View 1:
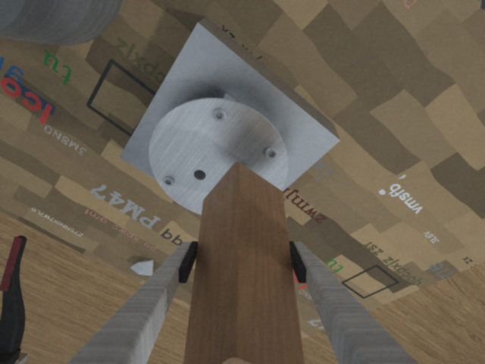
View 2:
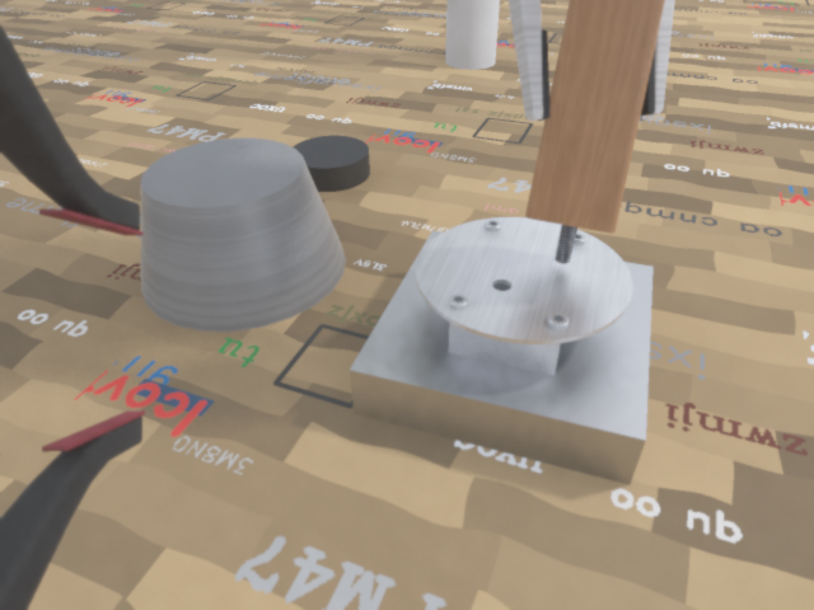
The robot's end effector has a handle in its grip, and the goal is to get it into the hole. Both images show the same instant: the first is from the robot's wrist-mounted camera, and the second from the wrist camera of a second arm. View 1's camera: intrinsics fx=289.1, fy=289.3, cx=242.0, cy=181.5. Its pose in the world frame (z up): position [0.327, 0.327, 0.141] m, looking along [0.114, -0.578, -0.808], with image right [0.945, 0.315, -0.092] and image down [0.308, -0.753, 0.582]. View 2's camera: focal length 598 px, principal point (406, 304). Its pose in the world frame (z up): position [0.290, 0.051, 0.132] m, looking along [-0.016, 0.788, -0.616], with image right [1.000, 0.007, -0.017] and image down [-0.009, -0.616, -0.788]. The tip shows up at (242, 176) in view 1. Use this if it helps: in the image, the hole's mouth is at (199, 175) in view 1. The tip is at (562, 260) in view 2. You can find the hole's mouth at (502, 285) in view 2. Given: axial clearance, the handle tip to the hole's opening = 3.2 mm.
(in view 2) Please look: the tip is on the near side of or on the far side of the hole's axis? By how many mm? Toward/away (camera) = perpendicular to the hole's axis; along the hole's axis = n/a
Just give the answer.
far side, 15.5 mm
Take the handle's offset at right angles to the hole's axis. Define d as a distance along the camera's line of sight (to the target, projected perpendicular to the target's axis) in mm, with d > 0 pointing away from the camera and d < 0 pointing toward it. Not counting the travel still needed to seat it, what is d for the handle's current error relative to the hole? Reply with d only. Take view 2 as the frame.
15.5
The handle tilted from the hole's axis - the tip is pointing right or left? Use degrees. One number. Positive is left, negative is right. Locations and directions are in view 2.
2
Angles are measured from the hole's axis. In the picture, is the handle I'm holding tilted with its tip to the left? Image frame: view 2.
Yes
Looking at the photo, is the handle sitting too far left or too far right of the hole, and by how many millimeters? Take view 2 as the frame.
Too far right, 20.1 mm
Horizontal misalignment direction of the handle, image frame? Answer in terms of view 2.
right
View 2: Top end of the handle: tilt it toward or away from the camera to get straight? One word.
toward
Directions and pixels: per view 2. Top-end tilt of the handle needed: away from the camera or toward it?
The top end needs tilting 6° toward the camera.
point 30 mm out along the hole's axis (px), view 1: (187, 209)
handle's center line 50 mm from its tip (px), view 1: (242, 238)
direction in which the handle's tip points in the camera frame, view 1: [0.00, -0.52, 0.85]
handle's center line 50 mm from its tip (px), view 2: (591, 124)
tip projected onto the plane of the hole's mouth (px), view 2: (561, 267)
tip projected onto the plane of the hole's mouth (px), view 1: (243, 173)
